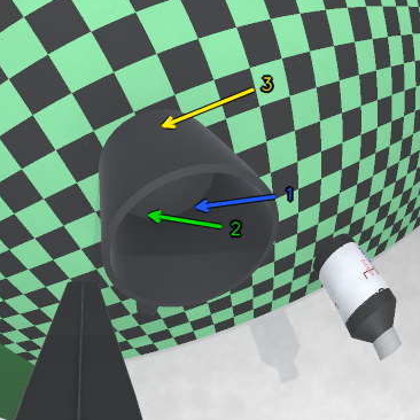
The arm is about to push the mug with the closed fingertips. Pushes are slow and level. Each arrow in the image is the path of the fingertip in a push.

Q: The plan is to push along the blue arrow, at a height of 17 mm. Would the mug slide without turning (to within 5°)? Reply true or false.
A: false
